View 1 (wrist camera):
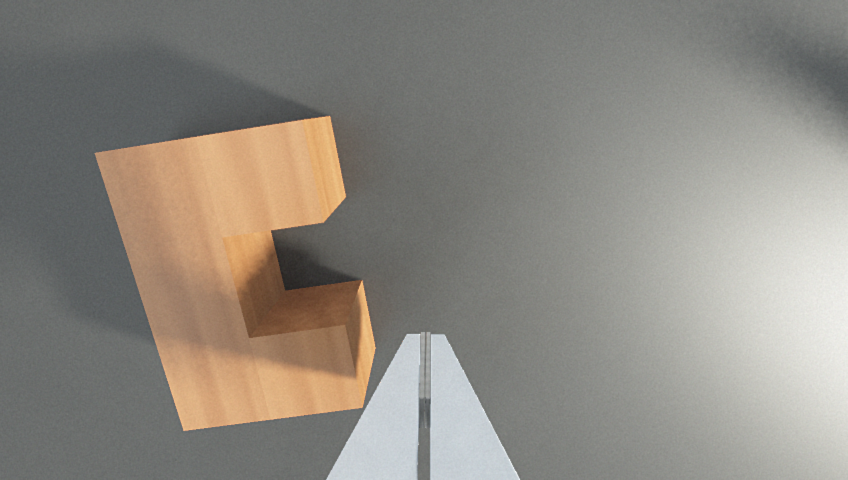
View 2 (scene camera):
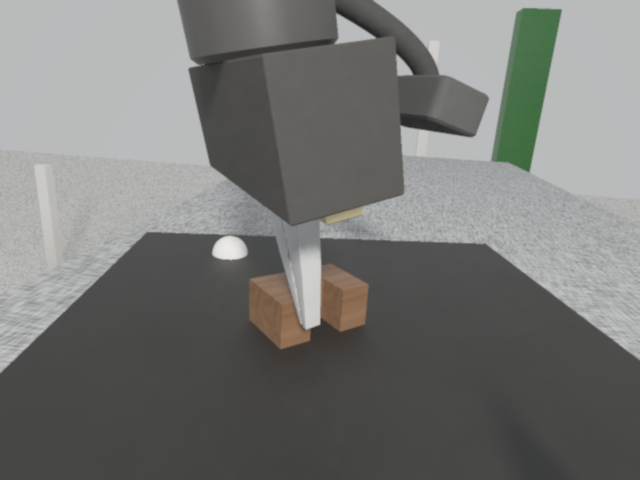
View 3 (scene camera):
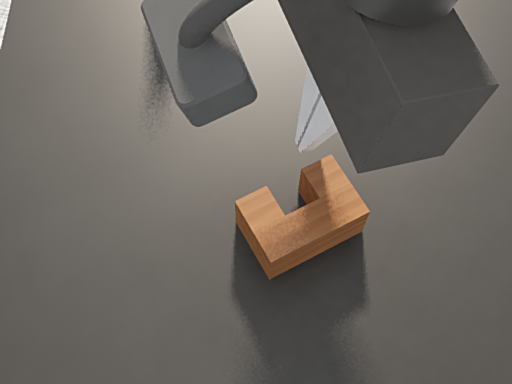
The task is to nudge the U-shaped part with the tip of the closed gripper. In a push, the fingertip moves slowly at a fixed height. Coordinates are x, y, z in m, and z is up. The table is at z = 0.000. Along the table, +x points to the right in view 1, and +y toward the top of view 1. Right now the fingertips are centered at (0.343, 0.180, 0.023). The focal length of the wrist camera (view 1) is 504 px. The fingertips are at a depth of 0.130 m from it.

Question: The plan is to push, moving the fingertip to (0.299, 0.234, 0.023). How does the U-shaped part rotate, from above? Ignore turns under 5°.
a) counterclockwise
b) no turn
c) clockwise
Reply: a

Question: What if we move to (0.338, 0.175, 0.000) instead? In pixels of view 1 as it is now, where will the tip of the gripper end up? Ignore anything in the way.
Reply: (408, 326)

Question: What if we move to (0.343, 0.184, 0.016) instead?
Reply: (425, 320)

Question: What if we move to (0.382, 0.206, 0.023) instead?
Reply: (585, 250)

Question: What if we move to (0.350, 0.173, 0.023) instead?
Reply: (452, 368)

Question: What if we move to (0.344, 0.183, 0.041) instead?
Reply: (430, 370)
